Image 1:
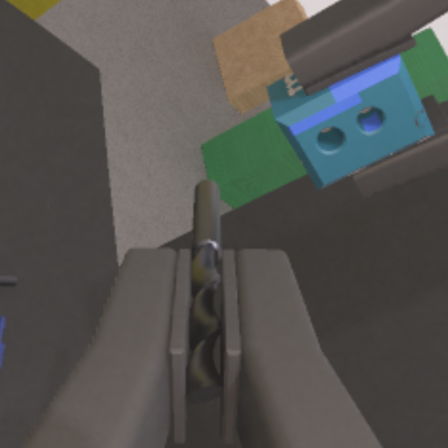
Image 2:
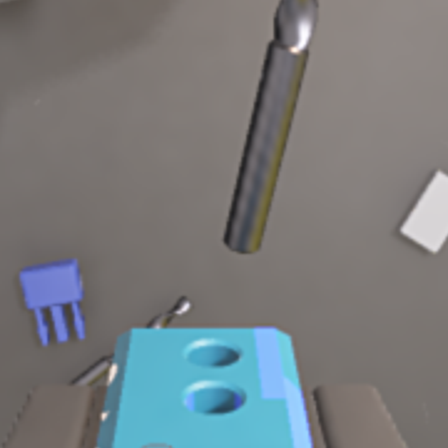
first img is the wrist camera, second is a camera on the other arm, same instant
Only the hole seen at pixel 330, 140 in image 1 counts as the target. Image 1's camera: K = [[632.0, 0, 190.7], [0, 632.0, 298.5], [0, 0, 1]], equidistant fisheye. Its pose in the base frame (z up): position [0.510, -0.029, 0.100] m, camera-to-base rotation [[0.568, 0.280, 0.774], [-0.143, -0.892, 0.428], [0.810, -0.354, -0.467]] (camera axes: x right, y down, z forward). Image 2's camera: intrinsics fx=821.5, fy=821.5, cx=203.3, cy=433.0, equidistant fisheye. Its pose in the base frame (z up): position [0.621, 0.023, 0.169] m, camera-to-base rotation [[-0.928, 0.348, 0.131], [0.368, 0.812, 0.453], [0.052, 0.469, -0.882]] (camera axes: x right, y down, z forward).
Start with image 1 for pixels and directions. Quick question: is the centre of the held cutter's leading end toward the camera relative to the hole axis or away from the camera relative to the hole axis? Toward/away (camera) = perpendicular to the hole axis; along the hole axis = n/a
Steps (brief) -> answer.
Image 1: leading end at (207, 190), hole at (330, 140)
Image 2: leading end at (240, 246), hole at (213, 352)
Let g be the gap along the axis, d the offset away from image 1's camera, and s the offset to the right in image 1
s ≈ -31.6 mm
In image 1 it looks 0.6 mm out along the axis: 0.52 g + 0.83 d + 0.17 s = 0.6
In image 2 it looks 17.1 mm out along the axis: 0.88 g + 0.15 d - 0.45 s = 17.1
Solving: g = 2.3 mm, d = 5.8 mm
Final answer: Away

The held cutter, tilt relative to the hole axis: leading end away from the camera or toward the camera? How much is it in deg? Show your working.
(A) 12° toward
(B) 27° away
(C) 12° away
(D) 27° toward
Leading end at (207, 190)
50 mm back along its center line: (205, 299)
If it were straight, that would be at (214, 343)
The difference has a component of 40.8 px toward the camera
At about 4.0 px/mm, that's 40.8 / 4.0 = 10.2 mm
Its rear end leans asin(10.2 / 50) = 12° that way, so its leading end points away from the camera
Final answer: C

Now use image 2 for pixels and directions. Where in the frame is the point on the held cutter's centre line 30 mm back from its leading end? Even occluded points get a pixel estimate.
(283, 67)

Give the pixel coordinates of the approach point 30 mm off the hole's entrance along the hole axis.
(214, 118)

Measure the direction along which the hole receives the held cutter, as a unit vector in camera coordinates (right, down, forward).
[0.00, 0.83, 0.56]

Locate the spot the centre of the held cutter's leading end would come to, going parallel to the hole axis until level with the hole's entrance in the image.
(240, 260)

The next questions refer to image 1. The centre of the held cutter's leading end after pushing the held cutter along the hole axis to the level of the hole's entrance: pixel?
(206, 184)
